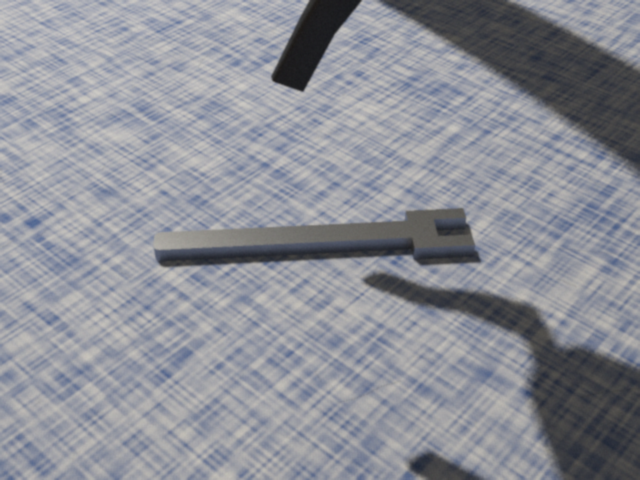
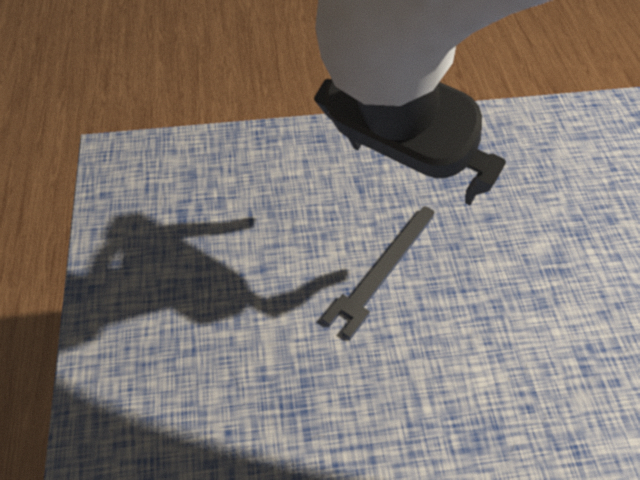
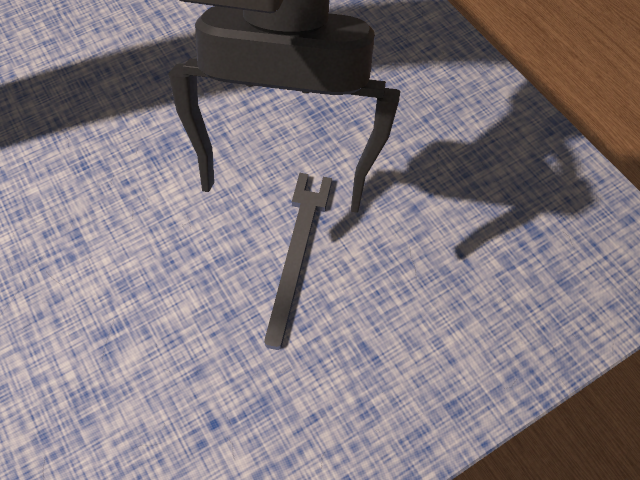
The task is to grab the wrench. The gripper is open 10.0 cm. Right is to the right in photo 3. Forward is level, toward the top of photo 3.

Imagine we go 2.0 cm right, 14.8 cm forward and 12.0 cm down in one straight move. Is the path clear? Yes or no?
Yes
